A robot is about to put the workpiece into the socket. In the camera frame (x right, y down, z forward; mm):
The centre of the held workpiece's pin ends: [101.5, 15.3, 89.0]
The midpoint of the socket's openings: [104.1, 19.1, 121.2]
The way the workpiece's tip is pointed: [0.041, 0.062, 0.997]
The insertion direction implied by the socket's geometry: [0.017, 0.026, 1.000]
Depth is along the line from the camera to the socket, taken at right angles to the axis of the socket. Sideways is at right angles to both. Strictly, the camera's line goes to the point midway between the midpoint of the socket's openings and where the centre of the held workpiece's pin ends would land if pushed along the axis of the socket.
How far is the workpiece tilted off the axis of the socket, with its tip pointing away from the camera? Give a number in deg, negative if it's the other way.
+2

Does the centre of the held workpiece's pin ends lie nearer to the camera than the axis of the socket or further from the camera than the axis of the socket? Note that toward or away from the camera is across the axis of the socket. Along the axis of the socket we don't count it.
Nearer

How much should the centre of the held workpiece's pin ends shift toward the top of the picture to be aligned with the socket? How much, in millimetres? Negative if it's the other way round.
-2.7

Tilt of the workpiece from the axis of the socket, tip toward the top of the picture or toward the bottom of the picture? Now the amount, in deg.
2° down
